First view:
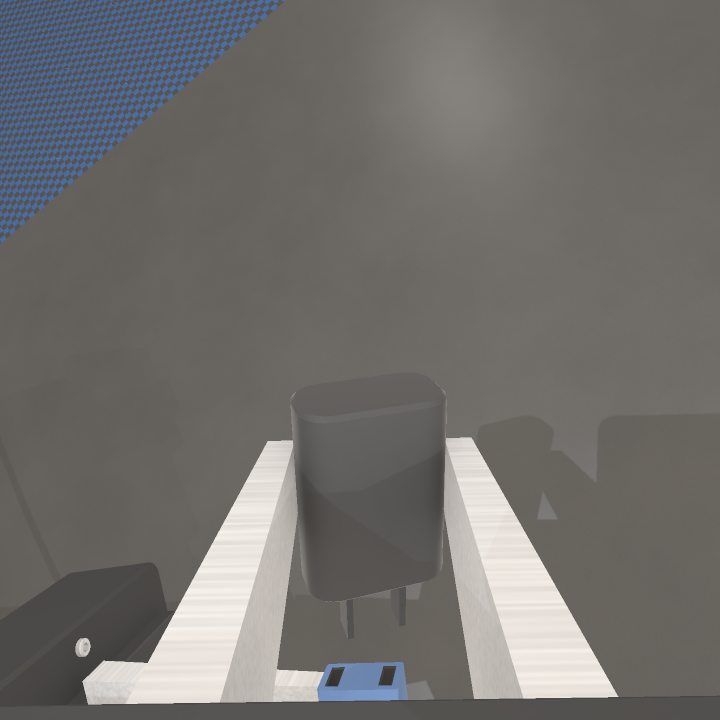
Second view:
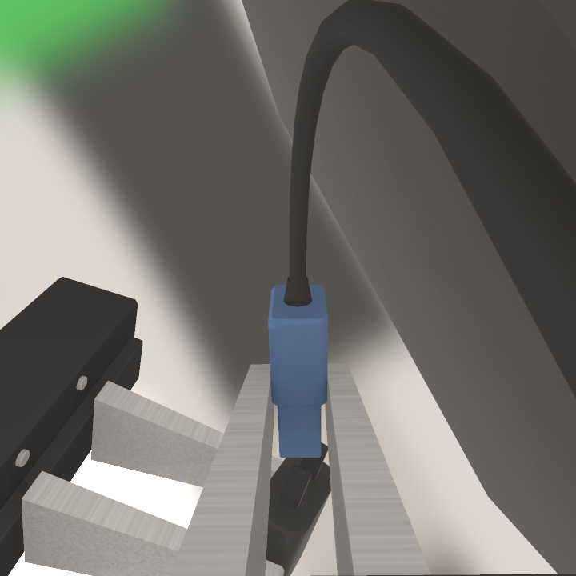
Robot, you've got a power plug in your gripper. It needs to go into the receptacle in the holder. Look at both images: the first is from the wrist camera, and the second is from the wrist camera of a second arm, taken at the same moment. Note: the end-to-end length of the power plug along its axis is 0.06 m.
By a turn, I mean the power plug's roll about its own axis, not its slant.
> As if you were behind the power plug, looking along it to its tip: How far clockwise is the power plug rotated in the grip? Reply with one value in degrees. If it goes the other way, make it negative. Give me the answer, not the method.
-18
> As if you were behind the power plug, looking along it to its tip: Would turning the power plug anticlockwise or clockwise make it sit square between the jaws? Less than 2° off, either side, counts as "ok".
Clockwise
